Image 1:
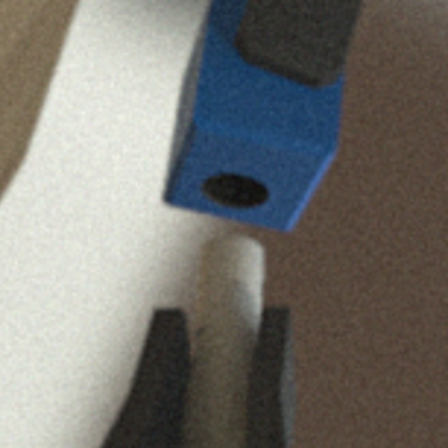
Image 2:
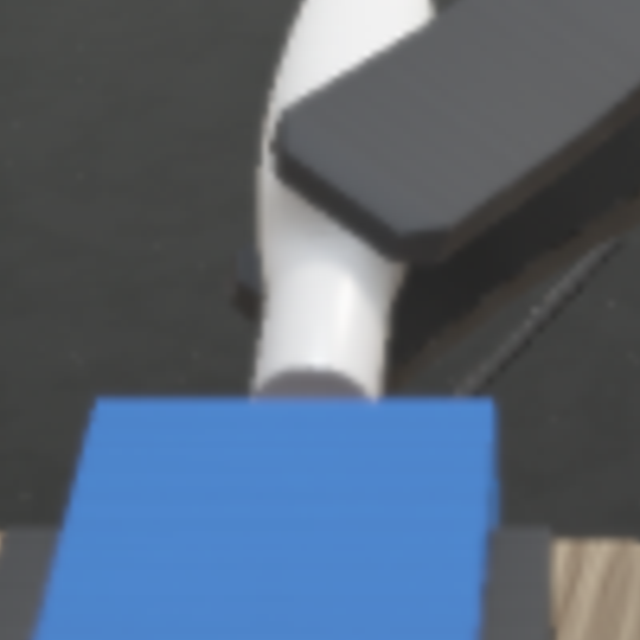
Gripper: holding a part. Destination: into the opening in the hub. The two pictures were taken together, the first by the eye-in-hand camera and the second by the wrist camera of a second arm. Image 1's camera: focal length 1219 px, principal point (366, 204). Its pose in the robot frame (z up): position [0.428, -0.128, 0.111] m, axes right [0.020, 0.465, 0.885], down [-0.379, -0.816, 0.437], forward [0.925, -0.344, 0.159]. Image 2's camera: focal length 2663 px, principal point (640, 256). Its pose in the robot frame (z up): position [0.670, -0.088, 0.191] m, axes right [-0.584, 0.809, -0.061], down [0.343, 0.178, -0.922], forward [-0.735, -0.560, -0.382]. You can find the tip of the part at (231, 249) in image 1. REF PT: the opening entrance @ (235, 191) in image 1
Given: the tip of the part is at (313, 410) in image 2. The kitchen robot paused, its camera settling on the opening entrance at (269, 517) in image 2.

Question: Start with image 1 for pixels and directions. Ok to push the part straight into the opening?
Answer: Not yet. Tilt the part's back end 4° to the left, pivoting on its leading end. Shift the part 0.6 mm to the left and 1.6 mm further from the camera. Then guide it straight in.
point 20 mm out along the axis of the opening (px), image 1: (215, 332)
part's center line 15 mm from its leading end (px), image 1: (225, 362)
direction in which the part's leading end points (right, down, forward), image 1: [0.00, -0.87, 0.49]
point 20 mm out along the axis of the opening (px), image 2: (304, 307)
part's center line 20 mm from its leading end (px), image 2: (342, 202)
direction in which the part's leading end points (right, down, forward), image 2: [0.00, 0.65, -0.76]
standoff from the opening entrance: 9.3 mm
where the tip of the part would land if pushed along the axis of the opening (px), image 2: (297, 513)
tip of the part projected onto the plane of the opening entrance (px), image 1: (240, 185)
